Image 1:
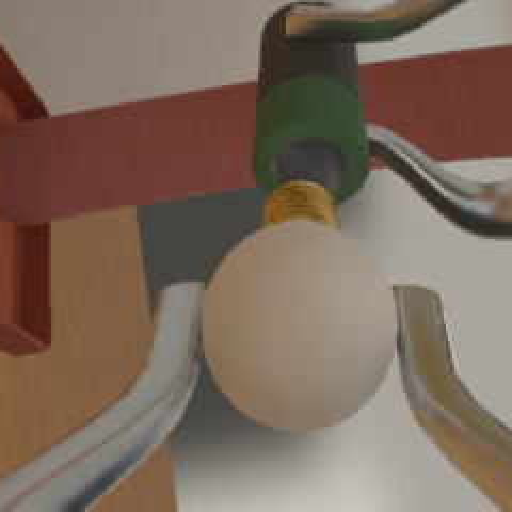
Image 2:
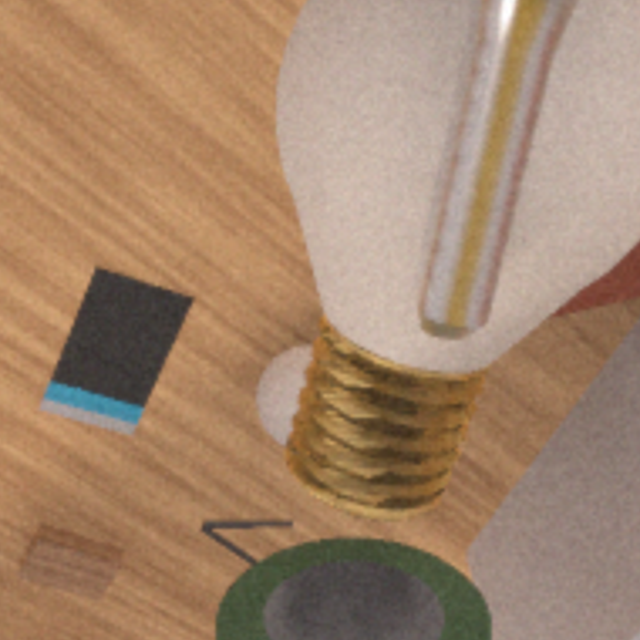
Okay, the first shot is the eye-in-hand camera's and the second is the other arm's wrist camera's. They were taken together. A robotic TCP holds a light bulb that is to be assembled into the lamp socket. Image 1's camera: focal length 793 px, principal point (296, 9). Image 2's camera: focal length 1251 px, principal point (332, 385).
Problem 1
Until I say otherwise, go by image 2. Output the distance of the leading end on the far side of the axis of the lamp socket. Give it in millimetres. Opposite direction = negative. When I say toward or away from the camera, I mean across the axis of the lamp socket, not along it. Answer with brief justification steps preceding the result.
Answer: Image 2: leading end at (362, 475), lamp socket at (353, 614)
Image 1: leading end at (300, 212), lamp socket at (310, 167)
Let g be the gap along the axis, d the offset away from image 2's camera, and s the offset to the right in image 2
s ≈ 0.6 mm
In image 2 it looks 11.3 mm out along the axis: 0.78 g + 0.62 d = 11.3
In image 1 it looks -2.0 mm across the axis (right is positive): -1.0 d + 0.04 s = -2.0
Solving: g = 12.9 mm, d = 2.0 mm
Final answer: +2.0

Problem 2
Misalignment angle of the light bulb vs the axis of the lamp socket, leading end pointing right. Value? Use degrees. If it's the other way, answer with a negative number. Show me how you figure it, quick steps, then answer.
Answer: Leading end at (362, 475)
10 mm back along its center line: (396, 370)
If it were straight, that would be at (364, 367)
The difference has a component of 32.0 px right
At about 12.72 px/mm, that's 32.0 / 12.72 = 2.5 mm
Its back end leans asin(2.5 / 10) = 14° that way, so its leading end points left
Final answer: -14

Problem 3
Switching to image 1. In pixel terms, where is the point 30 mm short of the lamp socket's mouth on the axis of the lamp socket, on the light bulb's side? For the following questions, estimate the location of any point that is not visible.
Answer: (313, 289)

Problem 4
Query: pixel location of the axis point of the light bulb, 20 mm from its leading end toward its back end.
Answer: (300, 276)

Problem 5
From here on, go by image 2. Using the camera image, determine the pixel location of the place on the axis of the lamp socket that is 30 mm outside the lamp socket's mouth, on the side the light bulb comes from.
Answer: (357, 294)

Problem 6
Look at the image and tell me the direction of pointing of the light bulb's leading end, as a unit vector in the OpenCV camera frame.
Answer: [-0.25, 0.86, 0.45]

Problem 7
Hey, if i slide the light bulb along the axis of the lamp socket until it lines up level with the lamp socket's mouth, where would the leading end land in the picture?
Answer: (360, 599)

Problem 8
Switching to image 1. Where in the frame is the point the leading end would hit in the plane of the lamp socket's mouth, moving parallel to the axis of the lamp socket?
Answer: (300, 165)
